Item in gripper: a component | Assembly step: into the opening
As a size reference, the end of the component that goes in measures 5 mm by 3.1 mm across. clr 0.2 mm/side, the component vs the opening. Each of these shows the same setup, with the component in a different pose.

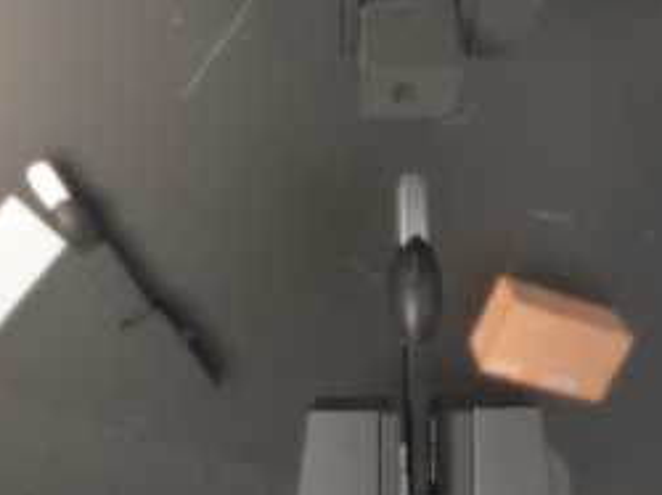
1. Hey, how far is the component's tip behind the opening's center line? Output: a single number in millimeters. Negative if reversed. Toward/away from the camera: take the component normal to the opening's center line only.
0.0
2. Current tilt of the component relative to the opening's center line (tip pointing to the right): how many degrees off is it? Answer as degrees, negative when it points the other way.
0
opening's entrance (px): (408, 93)
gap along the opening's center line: 11.6 mm

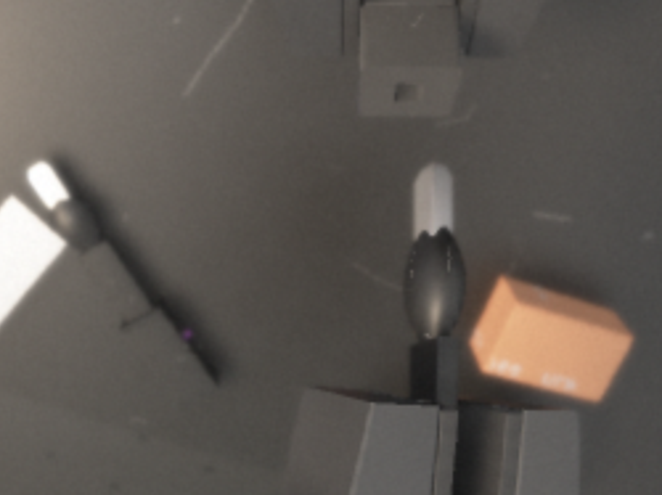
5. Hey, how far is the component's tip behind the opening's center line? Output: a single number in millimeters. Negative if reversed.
-3.2
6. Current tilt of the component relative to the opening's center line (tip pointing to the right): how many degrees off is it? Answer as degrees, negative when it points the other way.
2
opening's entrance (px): (408, 93)
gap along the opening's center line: 11.6 mm

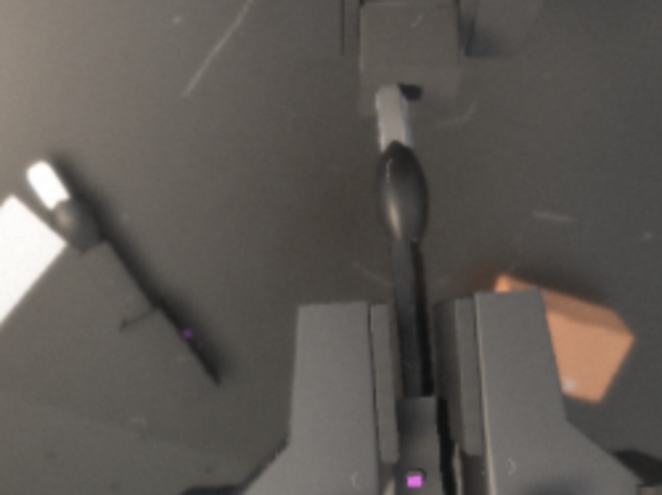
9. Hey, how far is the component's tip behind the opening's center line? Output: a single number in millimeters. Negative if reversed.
-1.4
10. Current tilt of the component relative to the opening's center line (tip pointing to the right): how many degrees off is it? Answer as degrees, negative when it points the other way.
-4
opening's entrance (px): (408, 93)
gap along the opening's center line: 0.2 mm
